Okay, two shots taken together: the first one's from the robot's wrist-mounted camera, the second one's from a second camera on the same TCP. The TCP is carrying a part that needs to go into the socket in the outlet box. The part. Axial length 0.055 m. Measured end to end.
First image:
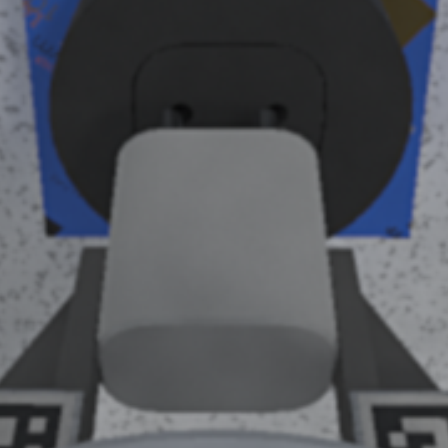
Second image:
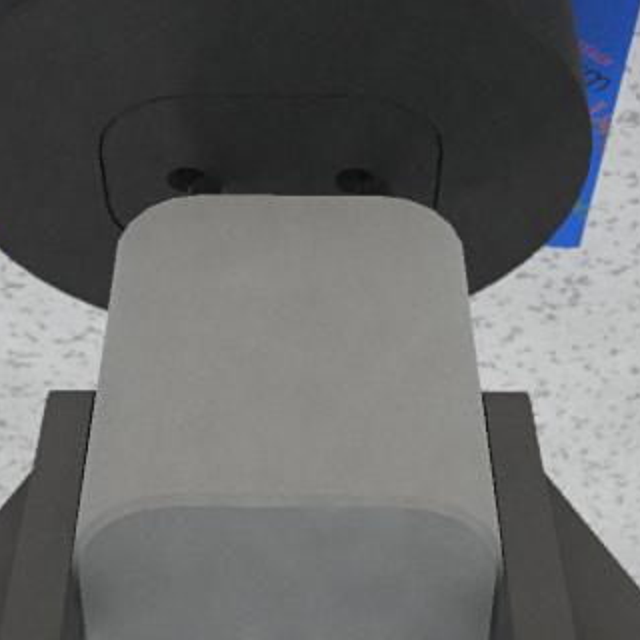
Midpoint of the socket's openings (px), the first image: (228, 114)
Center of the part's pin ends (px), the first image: (217, 115)
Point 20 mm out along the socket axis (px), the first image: (229, 169)
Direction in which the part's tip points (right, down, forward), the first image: [0.00, -0.64, 0.77]
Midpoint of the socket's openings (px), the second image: (271, 180)
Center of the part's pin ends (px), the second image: (290, 190)
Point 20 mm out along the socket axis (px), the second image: (268, 333)
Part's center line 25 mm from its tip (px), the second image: (289, 348)
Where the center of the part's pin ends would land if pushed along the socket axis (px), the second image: (290, 182)
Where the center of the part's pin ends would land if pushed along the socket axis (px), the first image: (217, 112)
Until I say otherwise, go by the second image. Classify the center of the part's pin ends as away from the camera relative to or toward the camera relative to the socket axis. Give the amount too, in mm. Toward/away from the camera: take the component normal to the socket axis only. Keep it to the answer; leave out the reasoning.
0.3 mm away
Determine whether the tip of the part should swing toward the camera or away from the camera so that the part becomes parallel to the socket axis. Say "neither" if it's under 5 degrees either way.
Toward
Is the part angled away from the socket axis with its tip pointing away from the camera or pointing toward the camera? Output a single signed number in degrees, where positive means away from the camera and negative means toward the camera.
15
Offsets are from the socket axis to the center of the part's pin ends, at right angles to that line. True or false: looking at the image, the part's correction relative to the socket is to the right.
False
